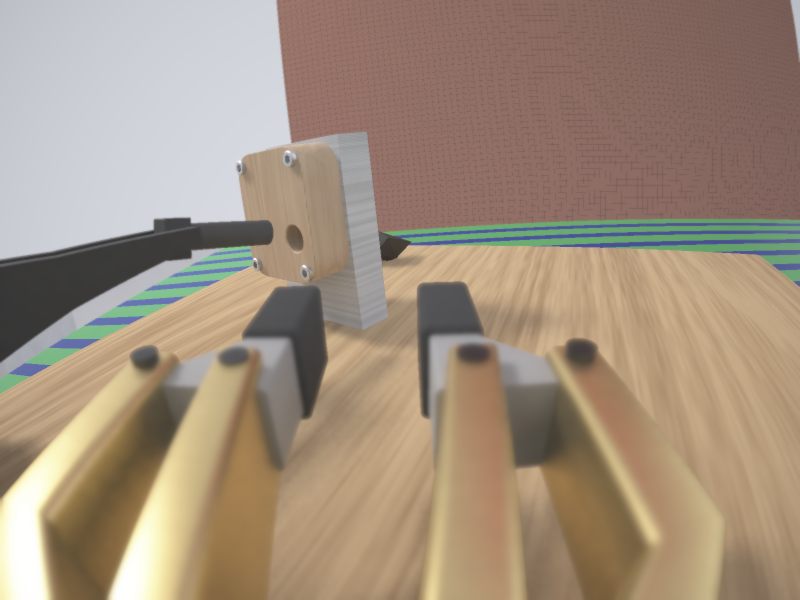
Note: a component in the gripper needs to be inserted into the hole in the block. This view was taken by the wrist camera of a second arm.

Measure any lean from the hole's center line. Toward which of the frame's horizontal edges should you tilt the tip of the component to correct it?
Toward the top edge

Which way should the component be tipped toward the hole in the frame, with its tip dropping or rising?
rising

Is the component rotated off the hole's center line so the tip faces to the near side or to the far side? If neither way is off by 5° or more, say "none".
none

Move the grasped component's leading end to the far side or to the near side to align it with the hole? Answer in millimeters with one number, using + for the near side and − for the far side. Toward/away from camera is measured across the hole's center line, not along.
-1

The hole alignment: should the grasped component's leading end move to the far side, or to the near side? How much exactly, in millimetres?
Far side, 1 mm
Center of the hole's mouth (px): (294, 238)
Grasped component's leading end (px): (266, 232)
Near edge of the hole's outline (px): (301, 236)
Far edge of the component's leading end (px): (260, 234)
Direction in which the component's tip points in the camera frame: [0.67, -0.13, 0.73]
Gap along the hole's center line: 12 mm
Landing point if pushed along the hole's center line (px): (291, 225)
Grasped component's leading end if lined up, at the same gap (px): (269, 246)
